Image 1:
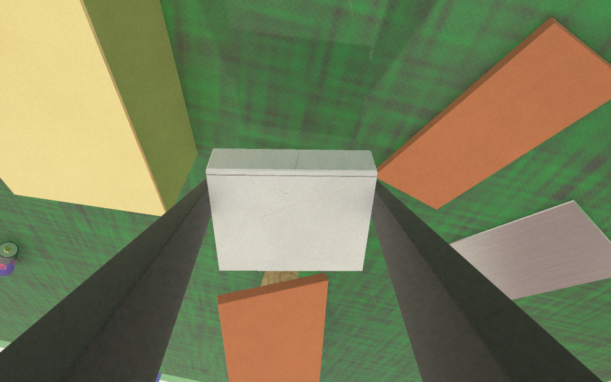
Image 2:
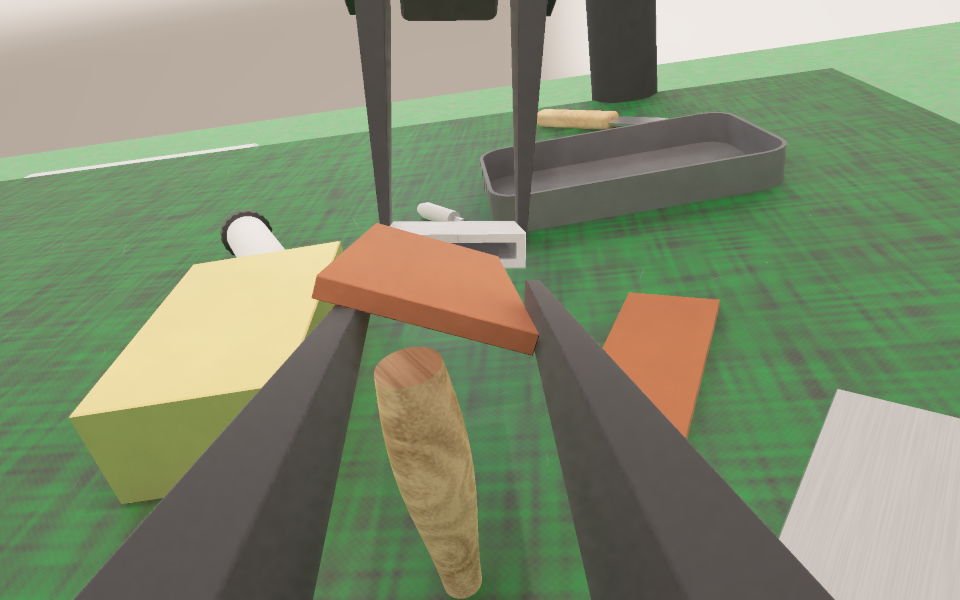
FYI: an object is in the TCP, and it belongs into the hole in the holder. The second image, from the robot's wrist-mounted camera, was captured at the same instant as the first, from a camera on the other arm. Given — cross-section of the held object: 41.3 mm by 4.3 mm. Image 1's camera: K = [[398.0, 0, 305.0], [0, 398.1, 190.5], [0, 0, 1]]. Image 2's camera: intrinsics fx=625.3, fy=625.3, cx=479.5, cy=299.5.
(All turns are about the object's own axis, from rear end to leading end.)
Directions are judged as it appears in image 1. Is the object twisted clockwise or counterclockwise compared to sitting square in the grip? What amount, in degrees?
counterclockwise, 16.1°
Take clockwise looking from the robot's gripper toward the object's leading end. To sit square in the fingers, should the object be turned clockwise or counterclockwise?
counterclockwise
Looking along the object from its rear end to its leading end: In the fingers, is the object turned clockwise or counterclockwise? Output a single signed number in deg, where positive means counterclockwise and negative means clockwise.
-16.1
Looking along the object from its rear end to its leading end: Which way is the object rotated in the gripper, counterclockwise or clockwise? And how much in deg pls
clockwise, 16.1°
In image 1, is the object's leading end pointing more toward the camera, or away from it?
toward
